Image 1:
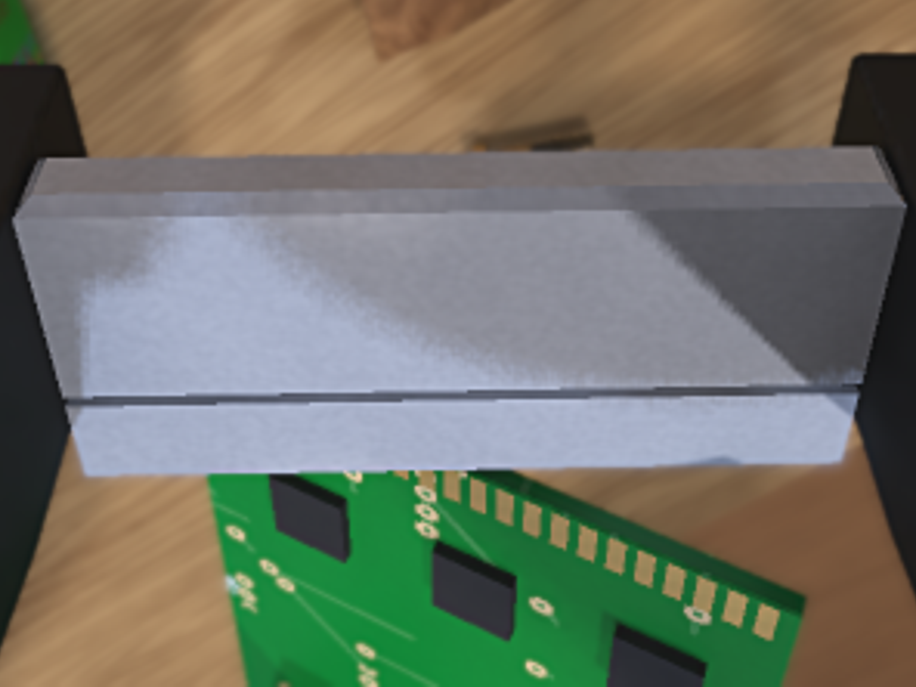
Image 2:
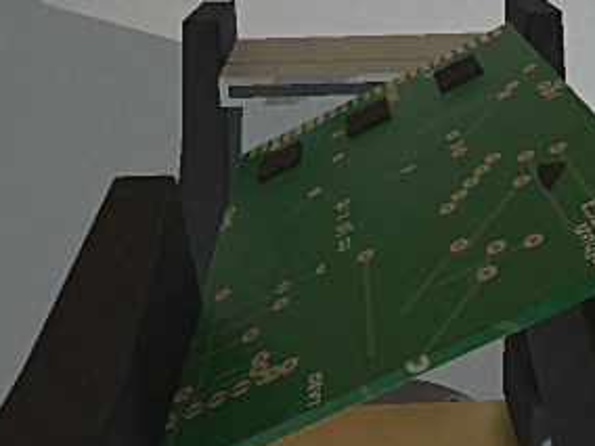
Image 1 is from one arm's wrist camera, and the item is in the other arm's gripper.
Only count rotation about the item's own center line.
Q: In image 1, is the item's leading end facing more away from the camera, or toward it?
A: Toward
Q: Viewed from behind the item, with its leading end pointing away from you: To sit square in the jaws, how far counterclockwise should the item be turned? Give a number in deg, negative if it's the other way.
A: -26
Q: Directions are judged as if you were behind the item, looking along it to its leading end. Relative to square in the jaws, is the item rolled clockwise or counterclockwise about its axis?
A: Counterclockwise
